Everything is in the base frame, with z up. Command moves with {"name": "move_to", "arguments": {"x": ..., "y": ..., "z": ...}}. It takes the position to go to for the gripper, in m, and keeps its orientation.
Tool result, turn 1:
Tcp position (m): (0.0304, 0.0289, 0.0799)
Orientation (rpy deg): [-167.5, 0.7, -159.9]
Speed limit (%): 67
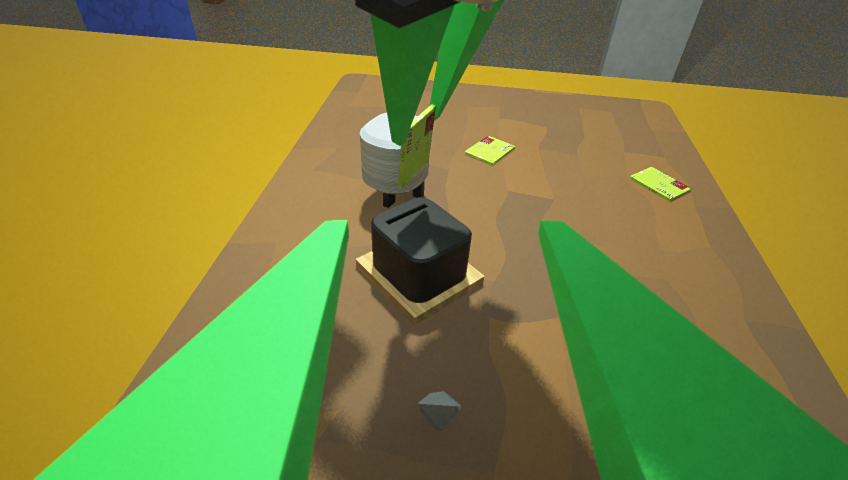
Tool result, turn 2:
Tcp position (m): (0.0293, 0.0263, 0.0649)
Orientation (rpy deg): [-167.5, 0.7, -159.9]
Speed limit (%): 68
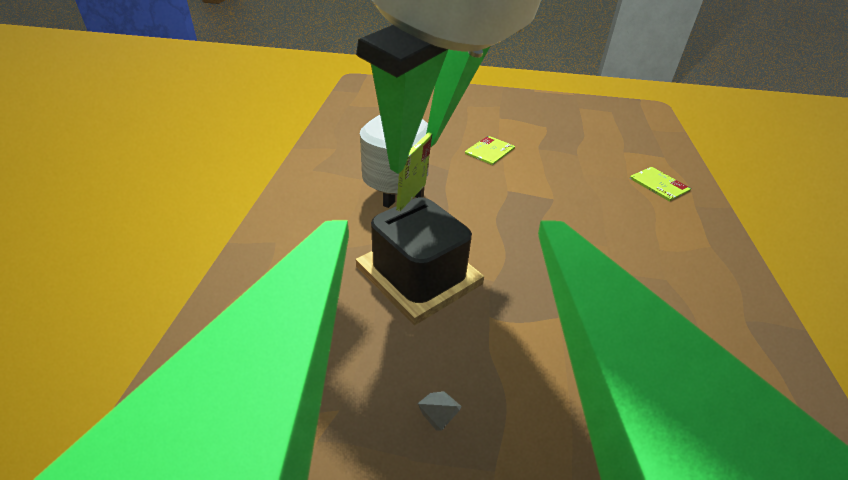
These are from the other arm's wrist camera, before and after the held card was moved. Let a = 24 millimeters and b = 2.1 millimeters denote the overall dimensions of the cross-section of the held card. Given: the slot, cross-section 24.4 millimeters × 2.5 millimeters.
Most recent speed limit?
68%
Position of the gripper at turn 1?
(0.0304, 0.0289, 0.0799)
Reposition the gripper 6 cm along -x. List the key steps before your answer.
Now at (0.0293, 0.0263, 0.0649)
Move by (-0.0600, 0.0000, 0.0000)
x: 0.0293 - 0.0600 = -0.0307
y: 0.0263 + 0.0000 = 0.0263
z: 0.0649 + 0.0000 = 0.0649
=> {"name": "move_to", "arguments": {"x": -0.0307, "y": 0.0263, "z": 0.0649}}
